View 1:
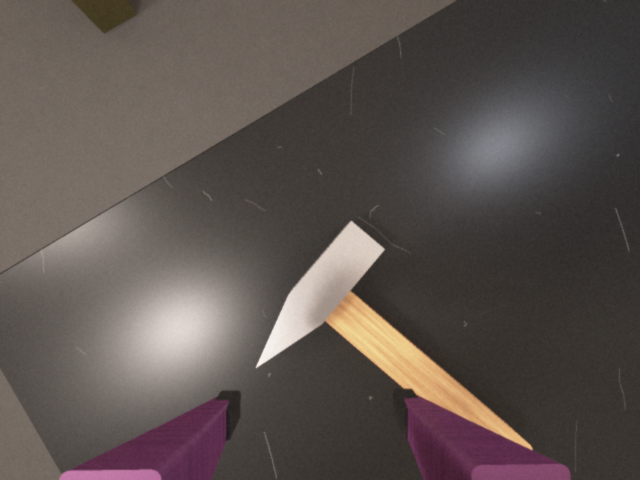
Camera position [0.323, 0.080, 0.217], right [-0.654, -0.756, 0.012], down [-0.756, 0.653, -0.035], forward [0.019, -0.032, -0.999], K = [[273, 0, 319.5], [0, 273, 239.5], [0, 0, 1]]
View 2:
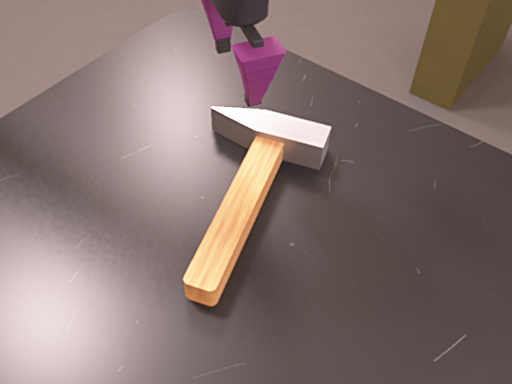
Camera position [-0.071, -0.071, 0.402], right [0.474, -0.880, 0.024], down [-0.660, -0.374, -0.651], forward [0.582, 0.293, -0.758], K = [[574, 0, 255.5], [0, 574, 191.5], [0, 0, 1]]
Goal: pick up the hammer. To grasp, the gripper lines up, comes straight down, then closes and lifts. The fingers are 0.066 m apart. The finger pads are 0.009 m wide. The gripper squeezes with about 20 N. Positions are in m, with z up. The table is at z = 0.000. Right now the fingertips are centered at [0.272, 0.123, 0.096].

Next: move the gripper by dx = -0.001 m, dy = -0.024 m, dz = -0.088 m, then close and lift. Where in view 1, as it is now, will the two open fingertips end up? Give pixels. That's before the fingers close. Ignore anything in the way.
[298, 317] and [385, 316]

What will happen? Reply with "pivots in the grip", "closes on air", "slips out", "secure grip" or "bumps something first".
bumps something first
